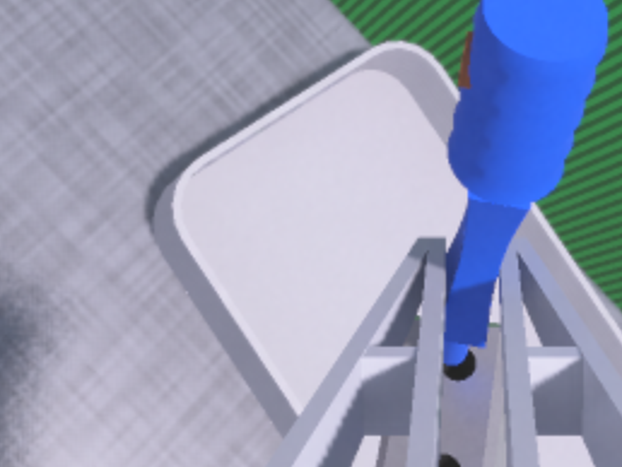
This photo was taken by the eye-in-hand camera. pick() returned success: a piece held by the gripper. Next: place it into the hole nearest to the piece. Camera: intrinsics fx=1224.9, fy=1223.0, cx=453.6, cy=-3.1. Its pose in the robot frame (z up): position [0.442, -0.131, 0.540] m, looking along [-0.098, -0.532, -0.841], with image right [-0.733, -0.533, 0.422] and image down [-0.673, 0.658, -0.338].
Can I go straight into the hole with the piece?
No. Tilt the piece's back end 11° to the left and 3° further from the camera, pivoting on its tip. Shift the piece 0.6 mm to the right and 0.9 mm nearer to the camera. Then push it straight in.
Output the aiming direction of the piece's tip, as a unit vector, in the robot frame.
[-0.42, 0.09, -0.90]
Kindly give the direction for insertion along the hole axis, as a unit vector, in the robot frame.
[-0.58, 0.00, -0.81]
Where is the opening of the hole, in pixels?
[458, 363]
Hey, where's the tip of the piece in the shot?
[451, 350]
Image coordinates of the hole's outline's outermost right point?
[476, 360]
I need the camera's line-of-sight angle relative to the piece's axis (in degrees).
26
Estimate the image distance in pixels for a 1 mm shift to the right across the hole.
8.3
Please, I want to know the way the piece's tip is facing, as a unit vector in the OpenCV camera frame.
[-0.12, 0.65, 0.75]
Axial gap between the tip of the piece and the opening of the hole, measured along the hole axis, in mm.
2.1 mm
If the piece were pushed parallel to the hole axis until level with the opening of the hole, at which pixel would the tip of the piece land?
[452, 358]
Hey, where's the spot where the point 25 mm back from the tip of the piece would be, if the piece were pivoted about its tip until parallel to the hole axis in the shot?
[430, 242]
